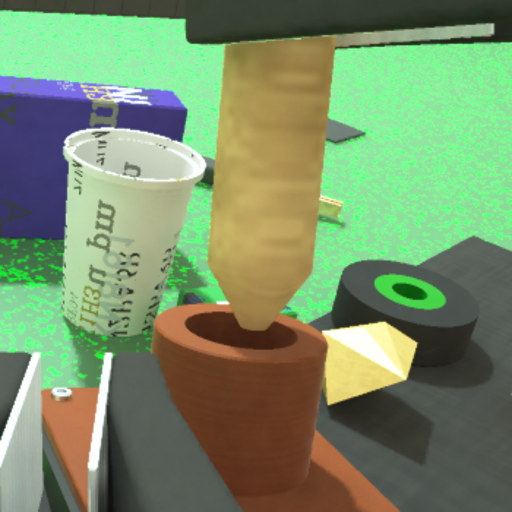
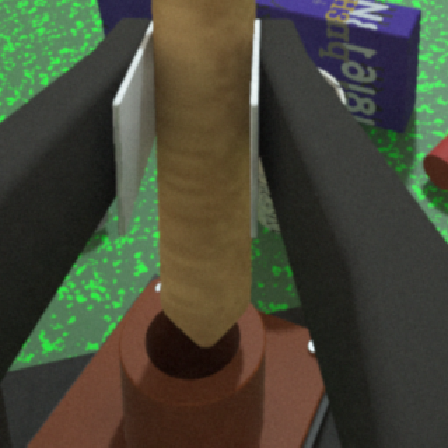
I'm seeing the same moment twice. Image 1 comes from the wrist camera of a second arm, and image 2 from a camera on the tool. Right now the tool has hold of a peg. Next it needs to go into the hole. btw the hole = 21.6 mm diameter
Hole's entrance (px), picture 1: (241, 329)
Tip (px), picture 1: (253, 326)
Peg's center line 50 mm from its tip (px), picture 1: (278, 61)
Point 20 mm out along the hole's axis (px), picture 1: (255, 227)
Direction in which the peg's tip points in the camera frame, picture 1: [-0.07, 0.98, 0.19]
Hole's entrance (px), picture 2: (192, 337)
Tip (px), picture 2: (206, 337)
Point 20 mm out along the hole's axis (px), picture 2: (191, 268)
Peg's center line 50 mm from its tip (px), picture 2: (204, 145)
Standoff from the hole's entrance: 0.3 mm
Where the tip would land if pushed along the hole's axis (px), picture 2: (206, 338)
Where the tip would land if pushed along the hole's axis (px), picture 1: (253, 328)
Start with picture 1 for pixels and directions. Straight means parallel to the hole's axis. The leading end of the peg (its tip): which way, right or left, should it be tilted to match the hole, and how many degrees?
Left, 3°
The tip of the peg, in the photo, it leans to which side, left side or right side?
right
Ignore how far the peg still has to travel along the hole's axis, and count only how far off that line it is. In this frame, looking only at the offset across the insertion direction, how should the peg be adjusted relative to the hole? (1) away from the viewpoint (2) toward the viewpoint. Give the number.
2
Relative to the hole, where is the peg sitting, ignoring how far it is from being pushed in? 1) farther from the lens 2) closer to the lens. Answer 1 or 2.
1
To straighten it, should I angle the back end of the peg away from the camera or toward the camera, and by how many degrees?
Toward the camera, 2 degrees
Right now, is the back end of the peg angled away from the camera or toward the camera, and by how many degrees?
Away from the camera, 2 degrees
